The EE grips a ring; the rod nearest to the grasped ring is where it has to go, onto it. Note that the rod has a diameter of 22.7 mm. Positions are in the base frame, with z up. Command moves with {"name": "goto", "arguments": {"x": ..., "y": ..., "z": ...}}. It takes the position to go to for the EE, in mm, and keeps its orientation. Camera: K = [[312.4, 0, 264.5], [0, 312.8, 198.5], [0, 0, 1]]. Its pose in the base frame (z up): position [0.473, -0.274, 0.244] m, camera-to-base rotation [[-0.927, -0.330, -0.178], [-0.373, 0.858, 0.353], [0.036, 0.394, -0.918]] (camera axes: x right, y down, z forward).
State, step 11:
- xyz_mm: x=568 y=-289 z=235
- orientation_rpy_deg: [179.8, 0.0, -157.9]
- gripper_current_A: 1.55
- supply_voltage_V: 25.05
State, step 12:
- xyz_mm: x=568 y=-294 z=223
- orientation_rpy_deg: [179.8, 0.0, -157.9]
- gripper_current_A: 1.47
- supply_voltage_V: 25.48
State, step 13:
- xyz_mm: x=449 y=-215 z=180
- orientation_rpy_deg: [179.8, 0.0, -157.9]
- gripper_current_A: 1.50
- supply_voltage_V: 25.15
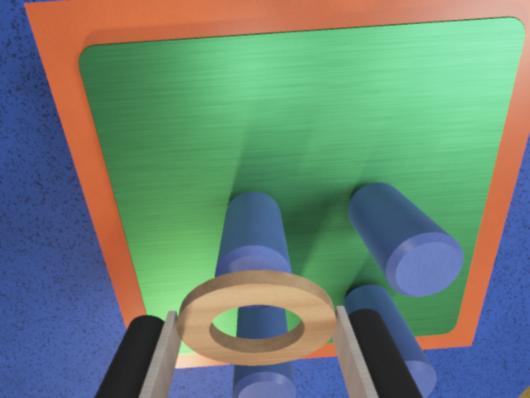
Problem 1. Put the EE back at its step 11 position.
{"name": "goto", "arguments": {"x": 568, "y": -289, "z": 235}}
